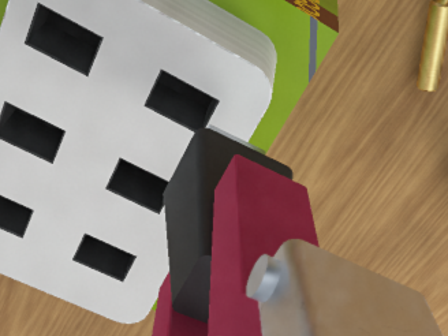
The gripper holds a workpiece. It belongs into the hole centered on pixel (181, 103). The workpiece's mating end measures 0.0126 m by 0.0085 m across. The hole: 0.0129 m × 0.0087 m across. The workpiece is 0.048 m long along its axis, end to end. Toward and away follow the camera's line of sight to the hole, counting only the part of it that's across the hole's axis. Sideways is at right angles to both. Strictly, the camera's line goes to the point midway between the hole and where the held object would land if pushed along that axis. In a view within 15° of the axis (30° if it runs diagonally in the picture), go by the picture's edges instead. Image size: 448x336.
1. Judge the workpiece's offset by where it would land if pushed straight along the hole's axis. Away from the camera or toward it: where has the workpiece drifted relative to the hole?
Away from it
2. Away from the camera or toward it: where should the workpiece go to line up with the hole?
Toward it
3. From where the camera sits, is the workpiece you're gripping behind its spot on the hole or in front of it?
Behind
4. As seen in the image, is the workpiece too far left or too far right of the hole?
Too far right
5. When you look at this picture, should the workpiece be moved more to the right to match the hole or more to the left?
left
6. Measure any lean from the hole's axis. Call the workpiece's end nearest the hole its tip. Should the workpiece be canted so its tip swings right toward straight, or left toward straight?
Right
